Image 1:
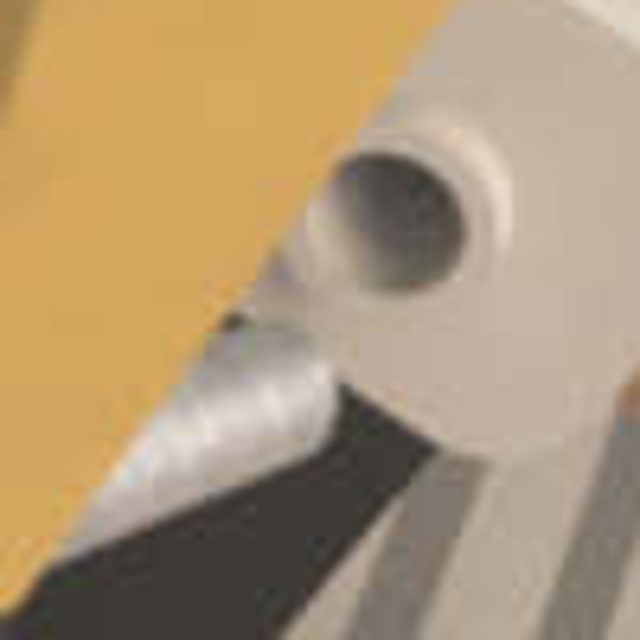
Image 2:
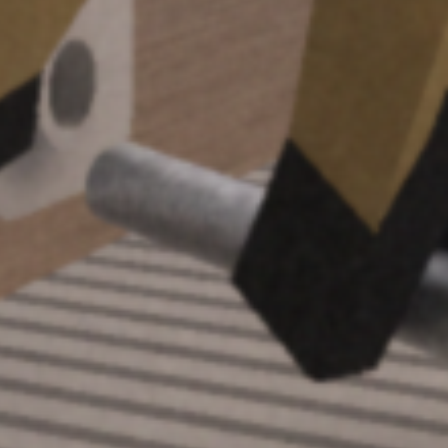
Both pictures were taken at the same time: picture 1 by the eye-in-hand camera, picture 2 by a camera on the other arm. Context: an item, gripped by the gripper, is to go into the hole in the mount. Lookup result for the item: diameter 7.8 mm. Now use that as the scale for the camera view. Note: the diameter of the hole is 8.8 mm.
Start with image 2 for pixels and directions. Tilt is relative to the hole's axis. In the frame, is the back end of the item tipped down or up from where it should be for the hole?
down

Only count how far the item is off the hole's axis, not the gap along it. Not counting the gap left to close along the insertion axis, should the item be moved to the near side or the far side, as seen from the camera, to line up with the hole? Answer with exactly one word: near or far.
near

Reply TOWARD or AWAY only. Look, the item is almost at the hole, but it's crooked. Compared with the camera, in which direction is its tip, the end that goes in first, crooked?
AWAY

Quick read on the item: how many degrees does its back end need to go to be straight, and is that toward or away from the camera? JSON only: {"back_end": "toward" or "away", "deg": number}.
{"back_end": "away", "deg": 26}

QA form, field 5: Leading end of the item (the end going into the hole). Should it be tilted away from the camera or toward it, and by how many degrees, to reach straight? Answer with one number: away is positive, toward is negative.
-26°

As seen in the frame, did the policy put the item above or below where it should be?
Below

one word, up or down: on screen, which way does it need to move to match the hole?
up

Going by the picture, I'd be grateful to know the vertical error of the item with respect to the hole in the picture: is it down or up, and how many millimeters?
Down, 9 mm
